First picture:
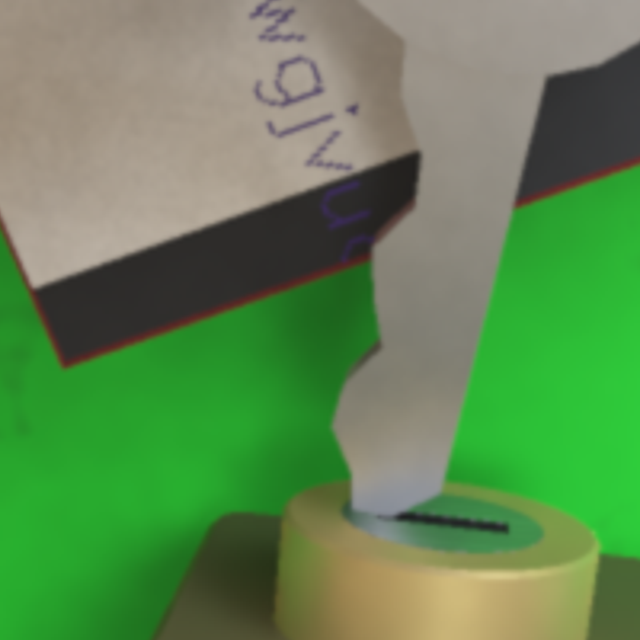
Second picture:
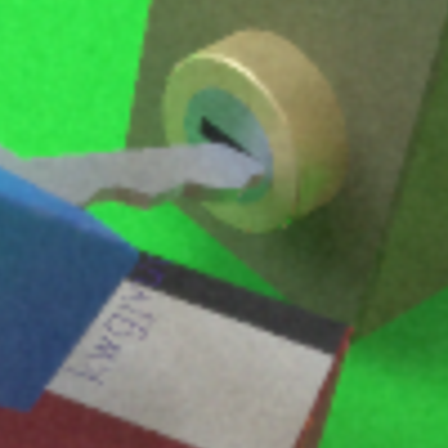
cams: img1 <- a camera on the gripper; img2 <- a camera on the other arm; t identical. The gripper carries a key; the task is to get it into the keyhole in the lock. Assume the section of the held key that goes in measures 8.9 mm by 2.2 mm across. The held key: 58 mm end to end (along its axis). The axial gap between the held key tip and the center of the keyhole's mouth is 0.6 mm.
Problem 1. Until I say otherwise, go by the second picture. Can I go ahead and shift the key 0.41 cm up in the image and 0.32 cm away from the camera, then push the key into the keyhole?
No. Swing the key's tail end 16° down in the image and 12° away from the camera, pivoting on its leading end. Then make that move, and push it straight in.
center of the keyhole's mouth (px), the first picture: (443, 521)
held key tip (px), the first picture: (372, 505)
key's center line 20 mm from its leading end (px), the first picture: (428, 261)
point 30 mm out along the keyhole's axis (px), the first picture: (493, 97)
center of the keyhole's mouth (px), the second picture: (228, 145)
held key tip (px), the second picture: (255, 171)
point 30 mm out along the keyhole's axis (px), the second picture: (38, 245)
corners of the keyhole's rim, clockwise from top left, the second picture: (202, 114), (258, 159), (254, 177), (198, 132)
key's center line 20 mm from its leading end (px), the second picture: (133, 182)
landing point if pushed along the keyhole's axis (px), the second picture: (259, 169)
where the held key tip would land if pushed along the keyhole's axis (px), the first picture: (371, 513)
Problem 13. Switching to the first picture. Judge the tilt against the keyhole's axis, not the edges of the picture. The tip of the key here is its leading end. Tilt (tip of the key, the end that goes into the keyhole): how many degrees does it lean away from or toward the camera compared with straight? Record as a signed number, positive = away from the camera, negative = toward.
19°
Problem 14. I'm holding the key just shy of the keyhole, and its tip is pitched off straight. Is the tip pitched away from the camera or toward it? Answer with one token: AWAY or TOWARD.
AWAY
